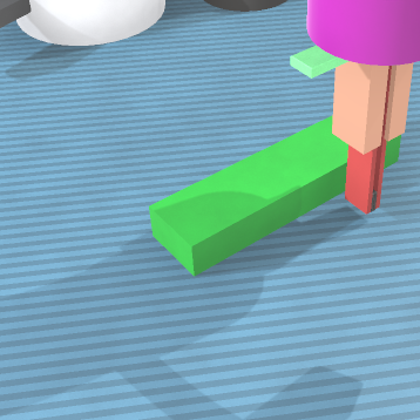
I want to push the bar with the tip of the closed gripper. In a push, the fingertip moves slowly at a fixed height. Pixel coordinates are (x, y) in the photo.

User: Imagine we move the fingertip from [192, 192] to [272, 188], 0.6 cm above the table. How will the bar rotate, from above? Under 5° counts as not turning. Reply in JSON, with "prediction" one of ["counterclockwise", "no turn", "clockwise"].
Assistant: {"prediction": "counterclockwise"}
